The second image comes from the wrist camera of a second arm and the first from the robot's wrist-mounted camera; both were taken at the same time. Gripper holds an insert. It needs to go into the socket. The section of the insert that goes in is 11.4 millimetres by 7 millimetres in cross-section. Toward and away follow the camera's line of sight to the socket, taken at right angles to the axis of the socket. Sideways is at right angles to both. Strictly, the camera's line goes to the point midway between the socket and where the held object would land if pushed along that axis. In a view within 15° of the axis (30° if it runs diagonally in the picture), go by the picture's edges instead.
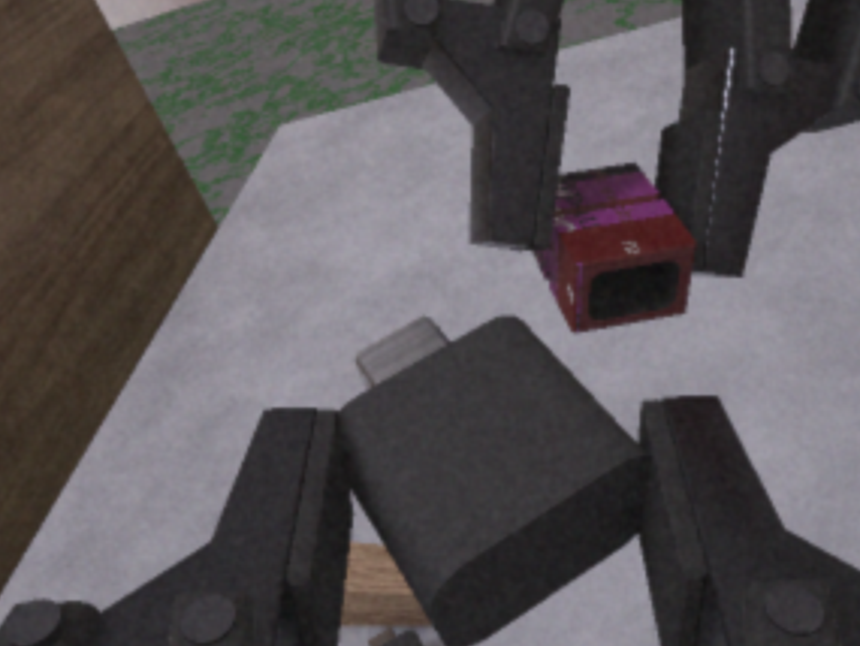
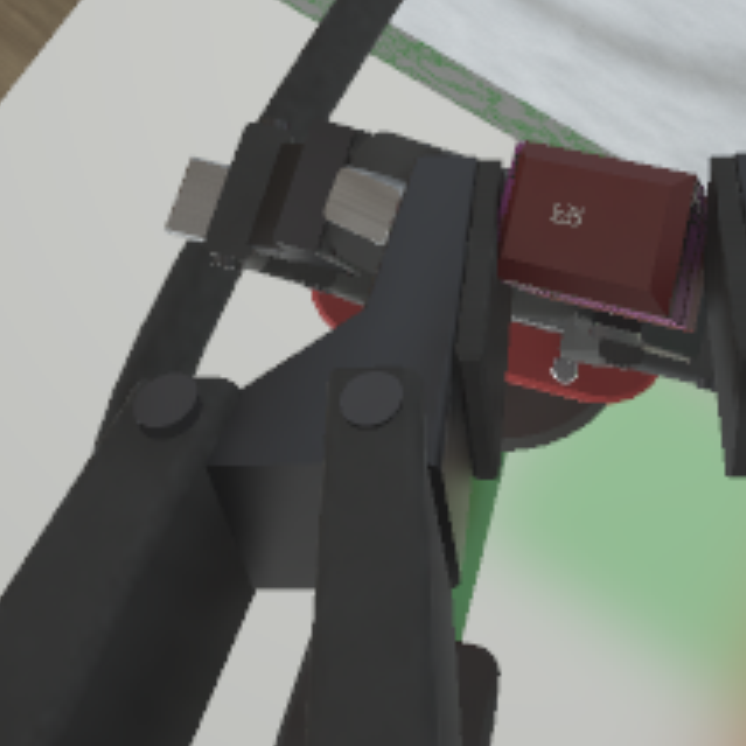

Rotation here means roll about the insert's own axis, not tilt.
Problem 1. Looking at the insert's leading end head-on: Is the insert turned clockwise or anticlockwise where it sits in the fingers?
Clockwise
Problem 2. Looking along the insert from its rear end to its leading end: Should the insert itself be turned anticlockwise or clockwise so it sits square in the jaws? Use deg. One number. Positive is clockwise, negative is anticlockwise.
6.7
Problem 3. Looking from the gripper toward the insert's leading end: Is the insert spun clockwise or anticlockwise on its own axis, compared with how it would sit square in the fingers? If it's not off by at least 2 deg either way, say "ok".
Anticlockwise
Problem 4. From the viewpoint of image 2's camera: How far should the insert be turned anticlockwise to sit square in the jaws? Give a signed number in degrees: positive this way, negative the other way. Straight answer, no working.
6.7
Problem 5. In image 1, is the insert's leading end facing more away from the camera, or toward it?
Away
